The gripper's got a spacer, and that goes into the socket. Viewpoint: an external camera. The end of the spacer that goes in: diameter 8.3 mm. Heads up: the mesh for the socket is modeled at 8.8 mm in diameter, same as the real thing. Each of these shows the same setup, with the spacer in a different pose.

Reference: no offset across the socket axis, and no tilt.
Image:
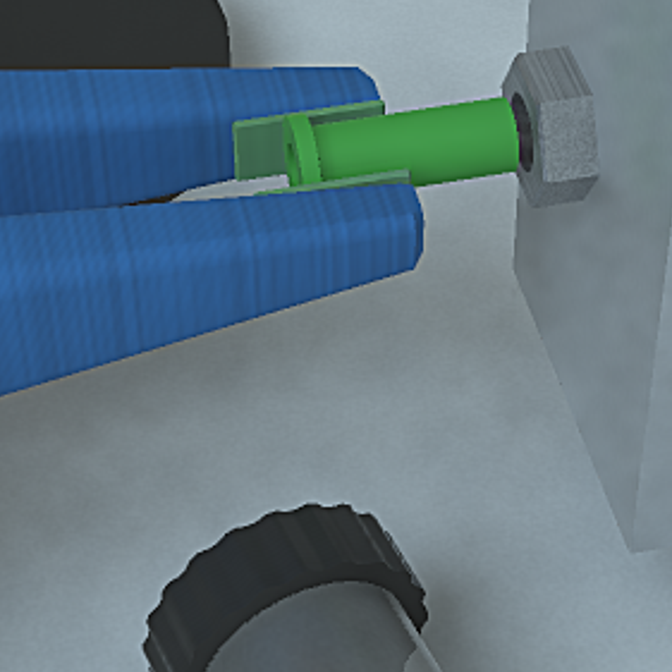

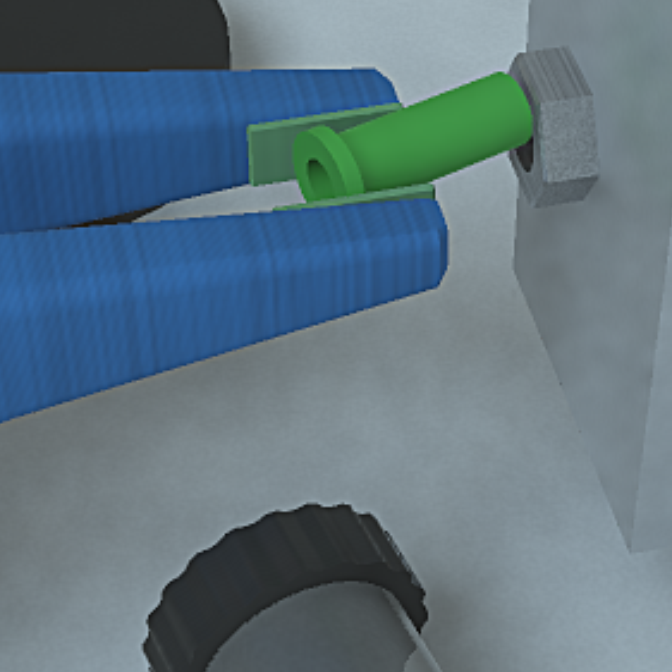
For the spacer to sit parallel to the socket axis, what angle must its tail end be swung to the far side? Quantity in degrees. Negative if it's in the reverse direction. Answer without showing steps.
+16
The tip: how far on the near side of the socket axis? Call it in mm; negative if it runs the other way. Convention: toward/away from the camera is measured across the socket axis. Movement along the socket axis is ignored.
+2
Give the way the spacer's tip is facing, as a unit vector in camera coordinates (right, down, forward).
[0.85, -0.34, 0.40]
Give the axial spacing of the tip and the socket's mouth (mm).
2 mm

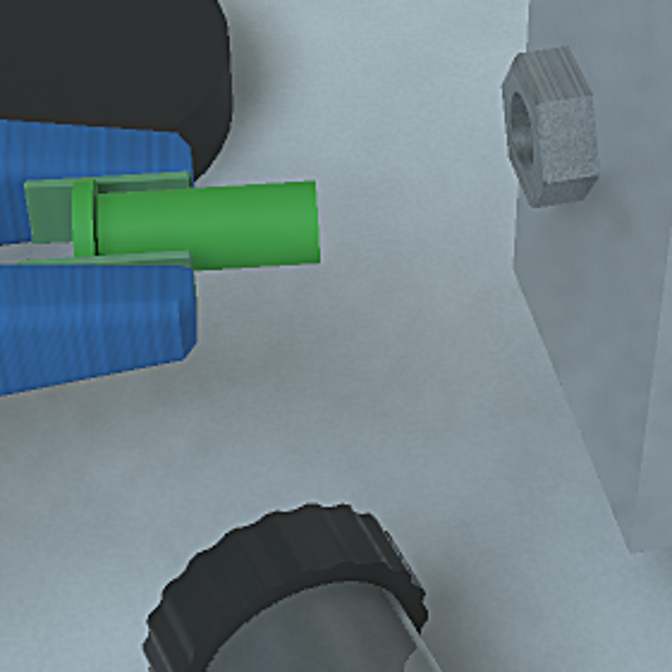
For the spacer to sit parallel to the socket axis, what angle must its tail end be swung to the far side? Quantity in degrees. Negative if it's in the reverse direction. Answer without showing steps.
-8
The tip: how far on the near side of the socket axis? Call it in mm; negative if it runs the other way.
+16
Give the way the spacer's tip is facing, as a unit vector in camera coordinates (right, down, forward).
[1.00, -0.06, 0.02]
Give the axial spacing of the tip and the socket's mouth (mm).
26 mm
